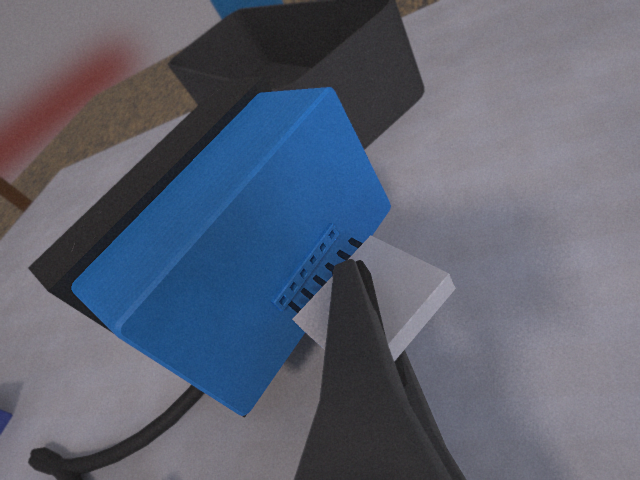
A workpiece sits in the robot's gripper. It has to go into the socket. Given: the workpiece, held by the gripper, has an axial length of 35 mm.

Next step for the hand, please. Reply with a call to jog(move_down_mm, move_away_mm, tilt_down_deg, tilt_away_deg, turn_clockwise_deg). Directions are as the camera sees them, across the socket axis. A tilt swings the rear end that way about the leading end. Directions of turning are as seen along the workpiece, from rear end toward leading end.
jog(-0.2, 0.1, -10, 5, 0)

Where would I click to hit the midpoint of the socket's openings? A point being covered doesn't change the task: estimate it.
(309, 266)

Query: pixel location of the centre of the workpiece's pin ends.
(321, 271)

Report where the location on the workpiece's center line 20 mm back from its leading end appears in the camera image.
(366, 302)

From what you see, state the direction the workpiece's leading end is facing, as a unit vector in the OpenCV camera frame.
[-0.57, -0.33, 0.75]

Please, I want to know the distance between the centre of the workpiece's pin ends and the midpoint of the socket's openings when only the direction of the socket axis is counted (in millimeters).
5.5

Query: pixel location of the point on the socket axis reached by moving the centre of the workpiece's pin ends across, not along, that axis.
(321, 271)

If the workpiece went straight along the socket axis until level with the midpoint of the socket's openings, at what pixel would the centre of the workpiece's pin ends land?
(308, 267)

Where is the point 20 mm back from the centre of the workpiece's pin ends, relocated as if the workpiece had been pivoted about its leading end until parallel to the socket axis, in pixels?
(376, 291)
